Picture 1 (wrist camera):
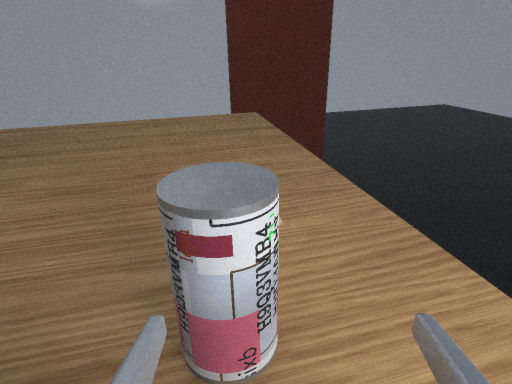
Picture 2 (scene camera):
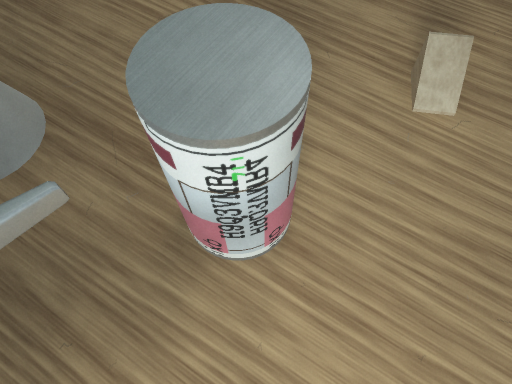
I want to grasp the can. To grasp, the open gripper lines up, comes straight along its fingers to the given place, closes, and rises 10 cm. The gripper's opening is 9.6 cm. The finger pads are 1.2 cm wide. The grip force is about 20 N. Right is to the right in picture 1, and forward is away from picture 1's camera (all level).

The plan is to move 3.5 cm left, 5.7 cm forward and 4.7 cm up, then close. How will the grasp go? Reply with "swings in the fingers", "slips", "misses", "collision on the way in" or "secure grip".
misses
